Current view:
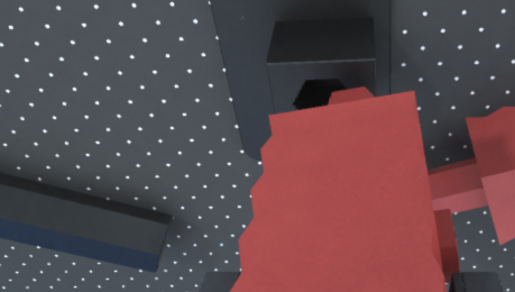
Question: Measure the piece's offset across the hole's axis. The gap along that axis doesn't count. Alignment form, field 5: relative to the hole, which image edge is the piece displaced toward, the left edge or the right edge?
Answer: Right edge

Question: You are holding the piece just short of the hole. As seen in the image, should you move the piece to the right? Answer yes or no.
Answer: No

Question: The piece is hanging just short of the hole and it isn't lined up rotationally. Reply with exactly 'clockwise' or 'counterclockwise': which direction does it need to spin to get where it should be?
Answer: clockwise

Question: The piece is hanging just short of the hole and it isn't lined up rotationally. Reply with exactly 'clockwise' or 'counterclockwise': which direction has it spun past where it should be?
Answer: counterclockwise

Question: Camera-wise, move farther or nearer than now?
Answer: Farther

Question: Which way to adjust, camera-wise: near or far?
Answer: Far.

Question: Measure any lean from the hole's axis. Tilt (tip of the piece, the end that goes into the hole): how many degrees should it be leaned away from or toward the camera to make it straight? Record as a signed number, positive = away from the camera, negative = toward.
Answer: -4°

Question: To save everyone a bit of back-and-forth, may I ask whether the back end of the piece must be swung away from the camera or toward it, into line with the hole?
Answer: Away
